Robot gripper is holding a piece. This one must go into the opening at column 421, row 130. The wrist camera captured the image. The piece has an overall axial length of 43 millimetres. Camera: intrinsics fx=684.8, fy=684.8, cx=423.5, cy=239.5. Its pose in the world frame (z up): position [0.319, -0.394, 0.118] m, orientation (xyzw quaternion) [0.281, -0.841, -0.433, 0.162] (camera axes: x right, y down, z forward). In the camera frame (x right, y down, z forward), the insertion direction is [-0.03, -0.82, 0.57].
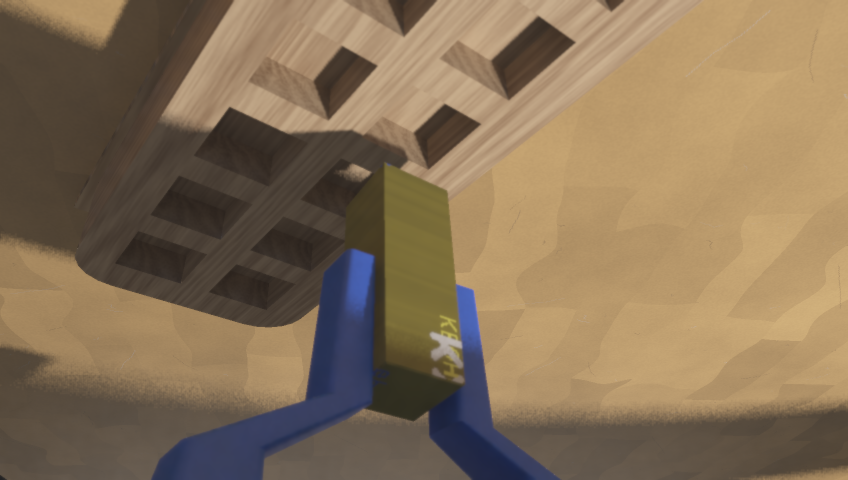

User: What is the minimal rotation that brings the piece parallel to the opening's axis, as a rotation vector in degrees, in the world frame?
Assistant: [-5, -3, 0]
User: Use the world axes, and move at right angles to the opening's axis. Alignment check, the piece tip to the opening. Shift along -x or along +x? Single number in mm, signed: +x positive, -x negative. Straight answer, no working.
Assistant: 0.9
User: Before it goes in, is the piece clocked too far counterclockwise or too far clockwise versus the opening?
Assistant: counterclockwise
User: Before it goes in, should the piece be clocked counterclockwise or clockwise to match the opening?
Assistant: clockwise
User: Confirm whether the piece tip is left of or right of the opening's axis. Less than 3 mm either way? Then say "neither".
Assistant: left
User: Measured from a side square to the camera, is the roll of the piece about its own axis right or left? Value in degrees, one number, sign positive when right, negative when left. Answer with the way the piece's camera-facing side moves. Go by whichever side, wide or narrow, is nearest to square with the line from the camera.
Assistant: 33
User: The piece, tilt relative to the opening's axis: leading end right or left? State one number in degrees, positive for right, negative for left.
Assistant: -1
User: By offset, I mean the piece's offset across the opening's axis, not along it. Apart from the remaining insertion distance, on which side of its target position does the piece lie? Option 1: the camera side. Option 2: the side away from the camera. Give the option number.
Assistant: 2
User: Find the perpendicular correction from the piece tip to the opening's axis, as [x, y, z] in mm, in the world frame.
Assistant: [0.9, -9.6, 0.0]
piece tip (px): [396, 198]
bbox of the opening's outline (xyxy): [361, 85, 481, 169]
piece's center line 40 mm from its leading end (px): [400, 380]
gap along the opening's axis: 10.1 mm
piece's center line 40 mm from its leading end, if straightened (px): [397, 390]
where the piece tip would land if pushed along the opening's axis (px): [396, 159]
